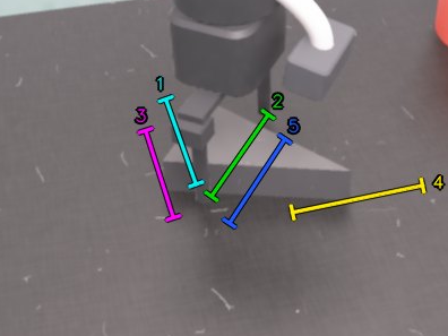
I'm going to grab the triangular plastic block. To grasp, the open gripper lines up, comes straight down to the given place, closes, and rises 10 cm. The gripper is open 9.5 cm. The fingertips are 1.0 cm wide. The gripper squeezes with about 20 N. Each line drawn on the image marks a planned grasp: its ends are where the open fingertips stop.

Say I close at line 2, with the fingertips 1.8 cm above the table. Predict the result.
It's held firmly, and lifts cleanly.
